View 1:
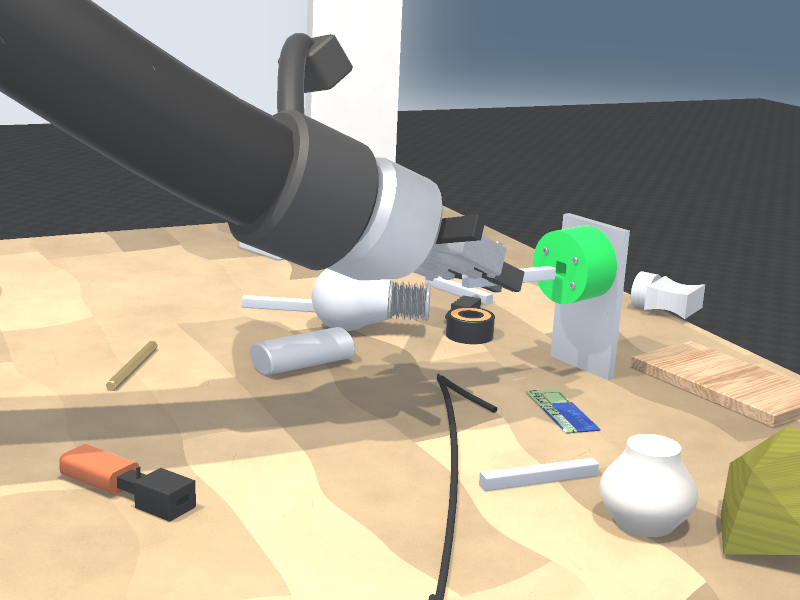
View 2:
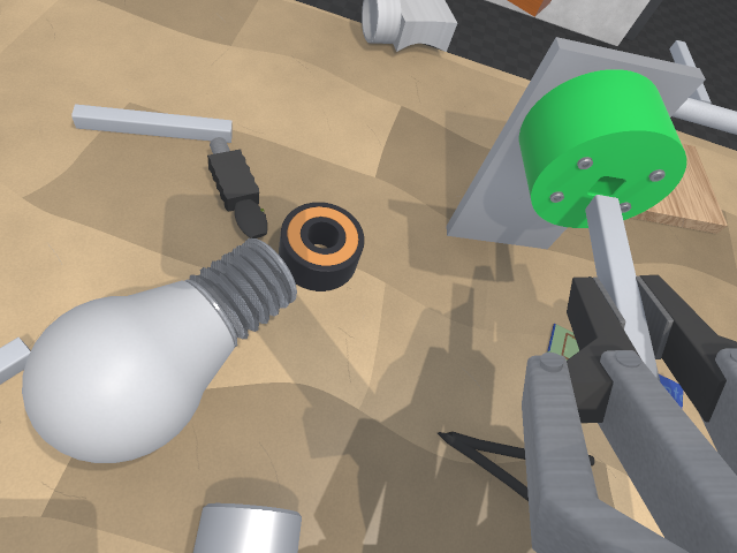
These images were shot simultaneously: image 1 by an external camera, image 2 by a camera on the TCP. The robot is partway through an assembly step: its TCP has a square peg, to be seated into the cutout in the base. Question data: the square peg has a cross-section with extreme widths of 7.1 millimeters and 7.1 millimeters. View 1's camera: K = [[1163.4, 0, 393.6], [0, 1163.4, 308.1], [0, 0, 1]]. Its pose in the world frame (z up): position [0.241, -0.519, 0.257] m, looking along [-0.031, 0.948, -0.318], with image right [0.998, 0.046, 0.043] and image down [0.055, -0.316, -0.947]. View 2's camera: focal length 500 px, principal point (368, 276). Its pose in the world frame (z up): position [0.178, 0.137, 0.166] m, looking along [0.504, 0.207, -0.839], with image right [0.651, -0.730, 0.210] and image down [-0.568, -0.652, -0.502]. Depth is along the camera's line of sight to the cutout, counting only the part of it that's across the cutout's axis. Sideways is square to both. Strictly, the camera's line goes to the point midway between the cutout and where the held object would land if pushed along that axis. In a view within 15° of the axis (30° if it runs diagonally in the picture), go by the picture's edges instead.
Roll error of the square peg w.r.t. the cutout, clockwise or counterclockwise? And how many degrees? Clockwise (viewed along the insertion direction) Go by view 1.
counterclockwise, 5°
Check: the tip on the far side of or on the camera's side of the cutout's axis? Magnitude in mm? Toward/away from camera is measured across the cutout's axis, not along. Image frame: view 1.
far side, 2.4 mm
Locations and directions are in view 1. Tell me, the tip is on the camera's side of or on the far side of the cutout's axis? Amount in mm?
far side, 2.4 mm
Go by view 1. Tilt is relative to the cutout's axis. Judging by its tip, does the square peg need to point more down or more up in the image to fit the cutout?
up
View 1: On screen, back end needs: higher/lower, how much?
Lower, 5°
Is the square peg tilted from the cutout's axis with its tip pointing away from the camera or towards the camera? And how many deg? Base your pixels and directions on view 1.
towards, 6°
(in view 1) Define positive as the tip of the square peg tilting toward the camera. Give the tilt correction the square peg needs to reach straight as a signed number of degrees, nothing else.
-6
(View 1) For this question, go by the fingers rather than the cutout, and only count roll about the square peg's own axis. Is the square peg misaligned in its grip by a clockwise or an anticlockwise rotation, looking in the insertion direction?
Clockwise
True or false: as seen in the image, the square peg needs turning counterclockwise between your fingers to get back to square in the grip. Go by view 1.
True
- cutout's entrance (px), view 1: (560, 269)
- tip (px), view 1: (551, 272)
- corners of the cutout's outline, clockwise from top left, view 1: (556, 260), (566, 264), (565, 277), (555, 274)
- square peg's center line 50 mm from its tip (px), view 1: (481, 279)
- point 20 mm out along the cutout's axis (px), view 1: (536, 274)
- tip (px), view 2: (601, 204)
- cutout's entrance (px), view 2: (606, 187)
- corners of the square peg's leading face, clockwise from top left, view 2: (596, 194), (619, 198), (607, 214), (584, 210)
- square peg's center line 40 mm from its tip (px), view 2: (624, 319)
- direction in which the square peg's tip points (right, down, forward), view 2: [0.12, -0.81, 0.57]
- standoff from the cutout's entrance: 5.6 mm
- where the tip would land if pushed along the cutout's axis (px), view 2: (597, 190)
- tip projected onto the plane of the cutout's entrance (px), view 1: (558, 271)
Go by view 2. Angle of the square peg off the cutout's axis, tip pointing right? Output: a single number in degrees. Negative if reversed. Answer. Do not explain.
3
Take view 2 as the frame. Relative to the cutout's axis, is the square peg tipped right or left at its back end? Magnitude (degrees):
left, 3°
